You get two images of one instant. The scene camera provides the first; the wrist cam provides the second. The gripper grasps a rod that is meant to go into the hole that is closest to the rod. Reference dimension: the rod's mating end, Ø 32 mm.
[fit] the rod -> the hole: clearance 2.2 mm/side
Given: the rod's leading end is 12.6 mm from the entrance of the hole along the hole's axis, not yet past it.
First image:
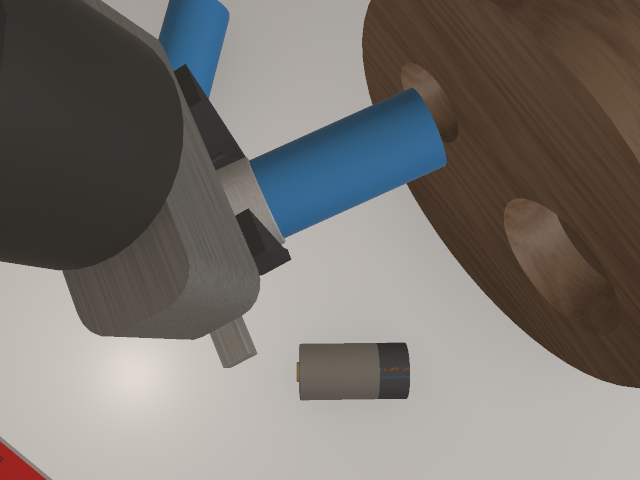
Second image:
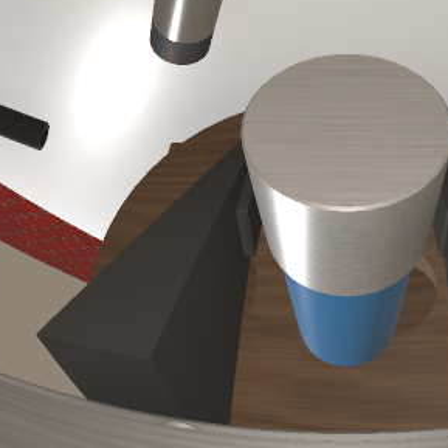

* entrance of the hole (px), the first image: (428, 103)
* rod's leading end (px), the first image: (427, 127)
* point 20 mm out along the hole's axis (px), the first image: (388, 129)
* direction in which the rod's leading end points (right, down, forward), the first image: [0.91, -0.41, 0.01]
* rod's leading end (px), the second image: (347, 321)
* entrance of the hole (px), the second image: (387, 289)
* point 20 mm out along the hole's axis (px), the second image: (379, 274)
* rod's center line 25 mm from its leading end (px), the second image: (347, 294)
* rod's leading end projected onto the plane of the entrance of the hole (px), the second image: (354, 328)
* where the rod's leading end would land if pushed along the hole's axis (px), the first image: (454, 110)
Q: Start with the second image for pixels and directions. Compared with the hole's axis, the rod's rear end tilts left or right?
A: right
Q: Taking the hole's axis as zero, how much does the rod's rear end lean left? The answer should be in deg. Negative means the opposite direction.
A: -11
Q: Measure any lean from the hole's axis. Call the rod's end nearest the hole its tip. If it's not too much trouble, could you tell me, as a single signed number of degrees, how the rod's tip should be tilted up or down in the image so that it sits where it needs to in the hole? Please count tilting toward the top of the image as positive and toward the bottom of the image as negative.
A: +8°
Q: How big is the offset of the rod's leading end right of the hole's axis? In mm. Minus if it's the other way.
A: -12.2
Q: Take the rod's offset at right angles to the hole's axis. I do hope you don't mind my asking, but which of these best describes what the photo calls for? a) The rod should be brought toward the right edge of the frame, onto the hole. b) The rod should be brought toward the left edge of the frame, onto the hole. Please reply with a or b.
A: a
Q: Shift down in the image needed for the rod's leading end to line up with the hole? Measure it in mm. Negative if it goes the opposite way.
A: -14.1
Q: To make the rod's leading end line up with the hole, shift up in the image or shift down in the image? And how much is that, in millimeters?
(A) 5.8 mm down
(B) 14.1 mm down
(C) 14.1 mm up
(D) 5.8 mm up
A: C
